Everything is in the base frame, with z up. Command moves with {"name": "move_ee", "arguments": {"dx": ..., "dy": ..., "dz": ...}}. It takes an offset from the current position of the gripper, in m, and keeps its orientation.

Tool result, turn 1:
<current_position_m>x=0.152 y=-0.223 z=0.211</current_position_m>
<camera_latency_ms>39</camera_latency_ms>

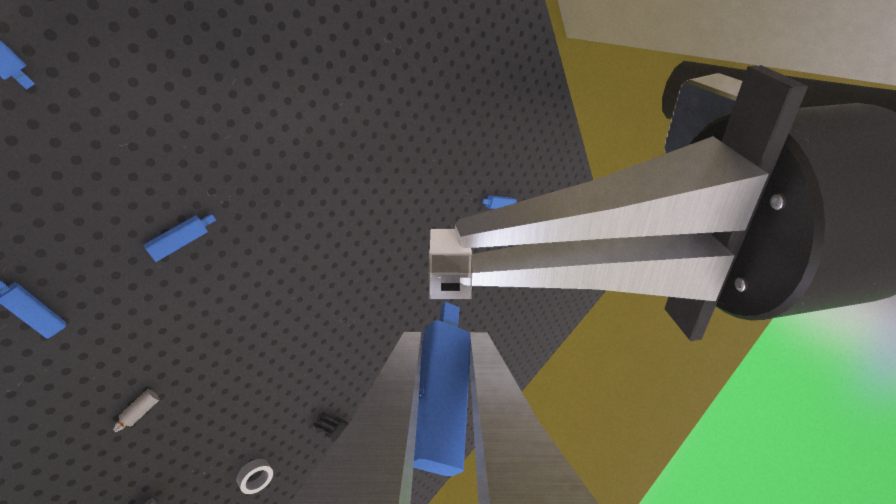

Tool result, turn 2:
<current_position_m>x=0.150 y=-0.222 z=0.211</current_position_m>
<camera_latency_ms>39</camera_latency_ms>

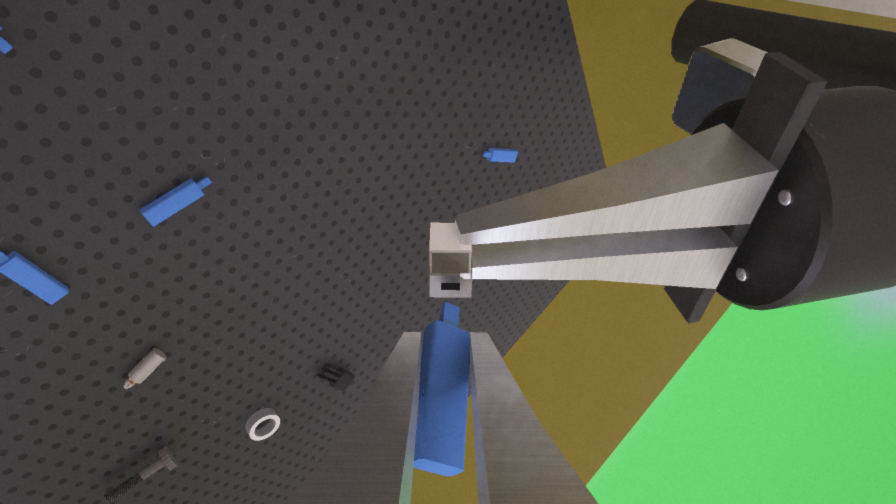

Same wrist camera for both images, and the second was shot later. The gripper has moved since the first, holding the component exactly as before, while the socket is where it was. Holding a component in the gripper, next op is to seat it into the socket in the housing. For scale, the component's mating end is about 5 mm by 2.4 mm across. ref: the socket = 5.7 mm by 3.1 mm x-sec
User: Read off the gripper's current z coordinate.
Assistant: 0.211
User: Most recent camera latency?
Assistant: 39 ms
